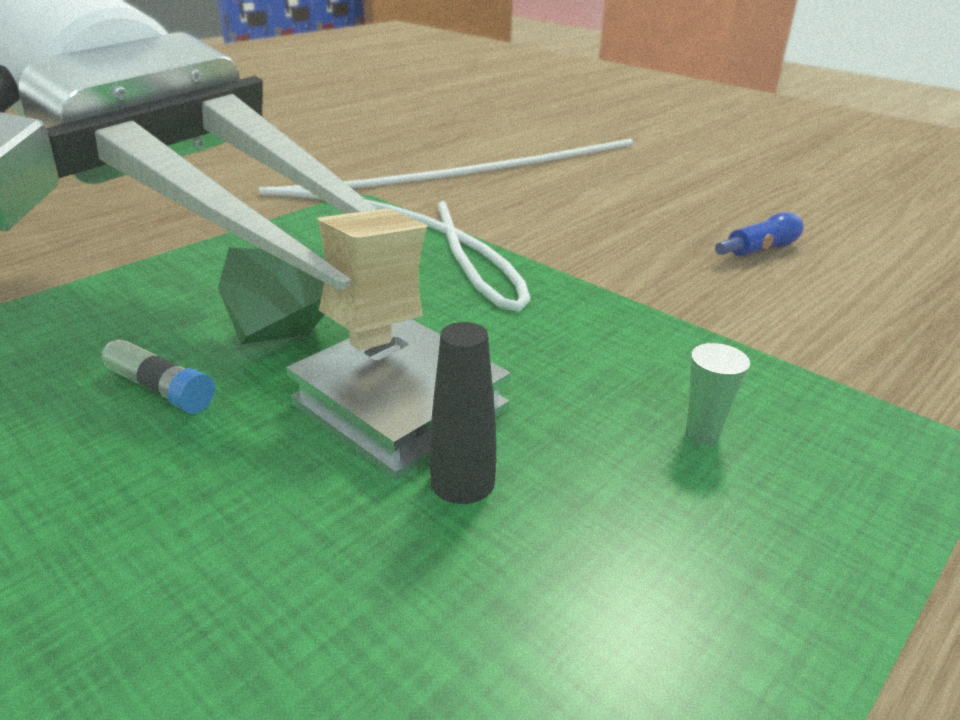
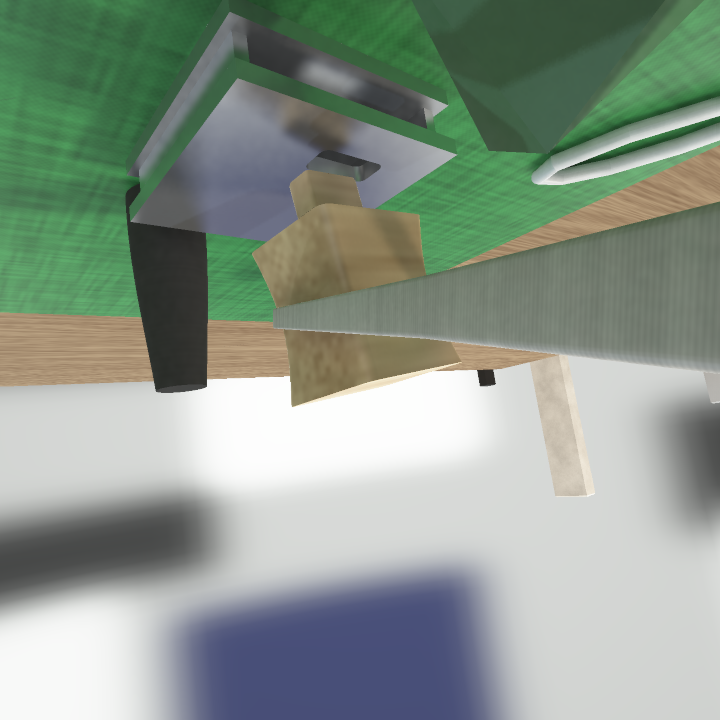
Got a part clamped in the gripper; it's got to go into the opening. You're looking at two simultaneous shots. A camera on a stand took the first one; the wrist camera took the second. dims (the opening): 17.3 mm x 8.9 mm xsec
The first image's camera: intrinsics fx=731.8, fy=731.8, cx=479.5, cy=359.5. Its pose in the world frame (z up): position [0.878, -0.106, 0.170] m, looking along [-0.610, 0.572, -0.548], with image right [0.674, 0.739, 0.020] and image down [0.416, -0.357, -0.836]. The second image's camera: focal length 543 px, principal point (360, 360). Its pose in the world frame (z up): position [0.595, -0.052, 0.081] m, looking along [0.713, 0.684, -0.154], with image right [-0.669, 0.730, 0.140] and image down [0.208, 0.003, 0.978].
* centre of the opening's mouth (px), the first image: (386, 348)
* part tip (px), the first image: (370, 343)
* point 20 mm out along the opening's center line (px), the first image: (383, 303)
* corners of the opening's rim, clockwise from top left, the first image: (361, 352), (395, 335), (410, 344), (376, 361)
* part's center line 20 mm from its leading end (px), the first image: (371, 294)
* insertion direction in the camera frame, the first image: [-0.02, 0.84, 0.55]
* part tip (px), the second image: (322, 180)
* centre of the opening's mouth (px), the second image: (344, 166)
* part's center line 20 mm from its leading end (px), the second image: (345, 265)
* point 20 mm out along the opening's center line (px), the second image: (356, 247)
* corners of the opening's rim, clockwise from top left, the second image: (302, 168), (325, 148), (384, 165), (361, 182)
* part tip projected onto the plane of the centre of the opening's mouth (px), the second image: (319, 159)
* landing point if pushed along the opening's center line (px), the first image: (371, 355)
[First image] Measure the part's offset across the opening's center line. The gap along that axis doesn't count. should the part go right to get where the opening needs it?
yes
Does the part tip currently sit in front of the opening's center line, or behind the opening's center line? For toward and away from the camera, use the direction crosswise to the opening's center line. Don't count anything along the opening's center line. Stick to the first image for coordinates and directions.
in front
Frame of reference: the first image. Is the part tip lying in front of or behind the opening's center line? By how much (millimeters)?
4 mm in front
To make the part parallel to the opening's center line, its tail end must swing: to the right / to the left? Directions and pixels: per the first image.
left
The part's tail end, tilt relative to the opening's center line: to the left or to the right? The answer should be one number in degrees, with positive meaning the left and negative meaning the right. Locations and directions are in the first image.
-5
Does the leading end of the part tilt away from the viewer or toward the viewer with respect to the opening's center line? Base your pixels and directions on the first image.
toward
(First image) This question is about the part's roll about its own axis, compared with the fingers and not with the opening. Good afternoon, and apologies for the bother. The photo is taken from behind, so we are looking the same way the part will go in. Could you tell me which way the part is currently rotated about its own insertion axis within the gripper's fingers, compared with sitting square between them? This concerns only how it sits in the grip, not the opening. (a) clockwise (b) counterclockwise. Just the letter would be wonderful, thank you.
a
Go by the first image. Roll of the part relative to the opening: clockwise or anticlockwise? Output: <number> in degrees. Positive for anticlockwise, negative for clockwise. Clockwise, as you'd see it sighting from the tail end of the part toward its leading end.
-5
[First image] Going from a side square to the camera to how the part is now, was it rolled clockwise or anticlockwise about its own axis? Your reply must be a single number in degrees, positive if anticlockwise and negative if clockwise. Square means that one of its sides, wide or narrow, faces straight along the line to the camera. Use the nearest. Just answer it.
34
